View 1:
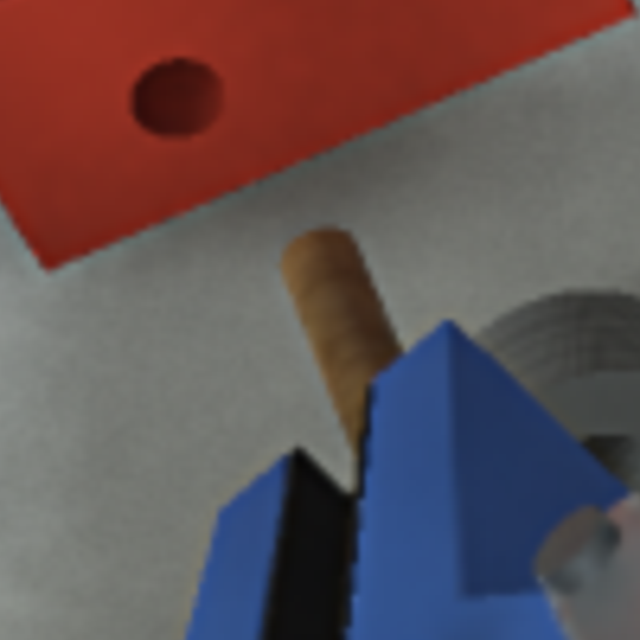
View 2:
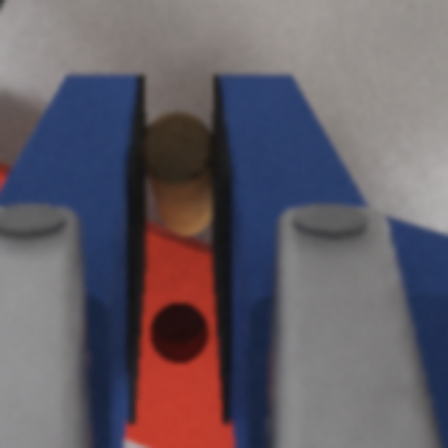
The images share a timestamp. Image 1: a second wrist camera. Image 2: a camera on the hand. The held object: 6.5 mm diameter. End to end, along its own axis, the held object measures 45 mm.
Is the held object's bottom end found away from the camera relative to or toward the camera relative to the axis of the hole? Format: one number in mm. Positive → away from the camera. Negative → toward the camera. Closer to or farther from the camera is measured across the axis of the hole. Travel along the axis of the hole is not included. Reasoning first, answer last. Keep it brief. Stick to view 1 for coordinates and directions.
Tip at [317, 254], hole at [178, 99]
Gap along the axis ≈ 6.3 mm
Pushed straight in, it lands at [305, 208]
Its miss has a component of 135.1 px away from the camera
Scale that way ≈ 10.24 px/mm
Offset = 135.1 / 10.24 = 13.2 mm
Final answer: 13.2

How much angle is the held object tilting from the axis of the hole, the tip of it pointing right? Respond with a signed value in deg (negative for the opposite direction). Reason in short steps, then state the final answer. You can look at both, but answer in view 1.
Tip at [317, 254]
10 mm back along its center line: [352, 339]
If it were straight, that would be at [338, 332]
The difference has a component of 12.9 px right
At about 13.15 px/mm, that's 12.9 / 13.15 = 1.0 mm
Its back end leans asin(1.0 / 10) = 6° that way, so its tip points left
Final answer: -6

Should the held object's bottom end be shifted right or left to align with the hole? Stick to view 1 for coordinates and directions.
left

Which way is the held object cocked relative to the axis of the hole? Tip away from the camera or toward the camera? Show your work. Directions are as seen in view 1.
Tip at [317, 254]
10 mm back along its center line: [352, 339]
If it were straight, that would be at [338, 332]
The difference has a component of 10.5 px away from the camera
At about 10.05 px/mm, that's 10.5 / 10.05 = 1.0 mm
Its back end leans asin(1.0 / 10) = 6° that way, so its tip points toward the camera
Final answer: toward
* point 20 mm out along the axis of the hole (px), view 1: [209, 251]
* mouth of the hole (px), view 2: [179, 333]
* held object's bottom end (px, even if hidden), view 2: [186, 208]
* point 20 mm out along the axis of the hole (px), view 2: [179, 355]
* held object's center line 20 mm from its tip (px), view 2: [182, 185]
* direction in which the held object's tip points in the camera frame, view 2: [0.02, 0.32, 0.95]
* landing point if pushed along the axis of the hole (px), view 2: [185, 207]

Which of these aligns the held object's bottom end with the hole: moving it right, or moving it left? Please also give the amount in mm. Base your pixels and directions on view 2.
0.8 mm left

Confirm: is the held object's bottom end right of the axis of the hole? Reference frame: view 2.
yes
